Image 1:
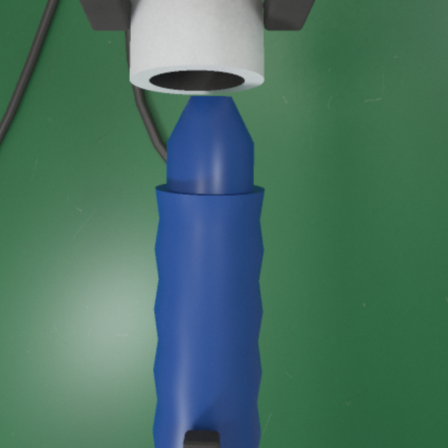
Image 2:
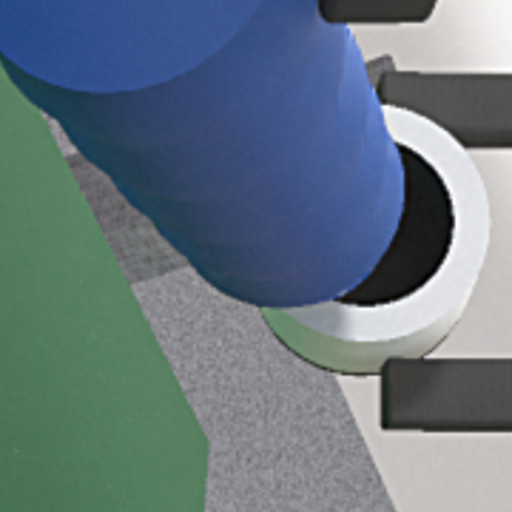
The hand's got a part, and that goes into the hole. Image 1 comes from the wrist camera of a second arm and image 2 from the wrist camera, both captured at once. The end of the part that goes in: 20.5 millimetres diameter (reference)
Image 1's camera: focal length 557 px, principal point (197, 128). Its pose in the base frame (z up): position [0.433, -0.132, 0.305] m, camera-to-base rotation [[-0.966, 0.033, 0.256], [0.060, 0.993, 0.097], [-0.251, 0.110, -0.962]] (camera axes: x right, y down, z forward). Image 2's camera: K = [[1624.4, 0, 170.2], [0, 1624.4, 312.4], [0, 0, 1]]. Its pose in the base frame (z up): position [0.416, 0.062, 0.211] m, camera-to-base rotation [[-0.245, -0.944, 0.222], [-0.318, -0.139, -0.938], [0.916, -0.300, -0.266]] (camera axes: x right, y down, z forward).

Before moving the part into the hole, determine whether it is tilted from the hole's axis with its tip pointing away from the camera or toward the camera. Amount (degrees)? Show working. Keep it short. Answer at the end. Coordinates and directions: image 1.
If it were straight, the part would be seen about 79° from end-on
It's seen about 88° from end-on
Its tail end leans 88 - 79 = 9° away from the camera, so its tip points toward the camera
So: toward, 9 degrees
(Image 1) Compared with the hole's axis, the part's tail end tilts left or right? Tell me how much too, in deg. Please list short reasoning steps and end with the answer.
Tip at (211, 96)
50 mm back along its center line: (208, 308)
If it were straight, that would be at (211, 317)
The difference has a component of 2.8 px left
At about 4.35 px/mm, that's 2.8 / 4.35 = 0.6 mm
Its tail end leans asin(0.6 / 50) = 1° that way, so its tip points right
So: left, 1 degree
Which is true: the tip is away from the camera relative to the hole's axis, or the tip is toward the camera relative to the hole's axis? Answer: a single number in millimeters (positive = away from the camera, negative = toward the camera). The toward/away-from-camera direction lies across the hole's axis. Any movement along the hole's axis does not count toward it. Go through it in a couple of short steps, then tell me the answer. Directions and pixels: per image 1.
Image 1: tip at (211, 96), hole at (196, 81)
Image 2: tip at (316, 242), hole at (365, 220)
Let g be the gap along the axis, d the offset away from image 1's camera, and s the offset to the right in image 1
s ≈ 3.2 mm
In image 1 it looks 3.5 mm out along the axis: 0.98 g + 0.22 d = 3.5
In image 2 it looks -5.5 mm across the axis (right is positive): -0.99 d + 0.13 s = -5.5
Solving: g = 2.2 mm, d = 6.0 mm
So: 6.0
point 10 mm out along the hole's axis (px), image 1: (196, 125)
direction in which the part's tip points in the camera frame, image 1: [0.01, -1.00, -0.02]
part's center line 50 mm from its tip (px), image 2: (228, 104)
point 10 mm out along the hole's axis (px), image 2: (367, 198)
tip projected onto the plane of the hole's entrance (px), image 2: (316, 247)
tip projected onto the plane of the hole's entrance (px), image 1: (211, 86)
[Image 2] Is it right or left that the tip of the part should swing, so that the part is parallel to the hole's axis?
left
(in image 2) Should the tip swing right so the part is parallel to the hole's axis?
no
